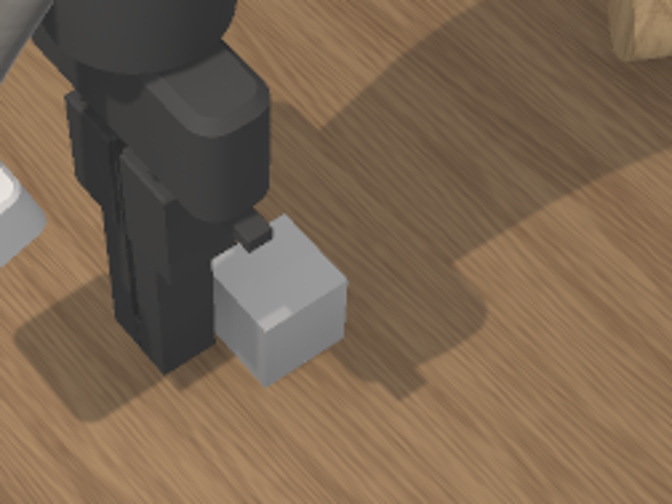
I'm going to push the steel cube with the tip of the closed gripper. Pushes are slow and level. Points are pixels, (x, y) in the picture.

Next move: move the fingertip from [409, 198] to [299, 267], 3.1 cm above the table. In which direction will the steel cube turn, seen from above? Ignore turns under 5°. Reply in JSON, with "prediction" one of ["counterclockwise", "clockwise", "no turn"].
{"prediction": "no turn"}
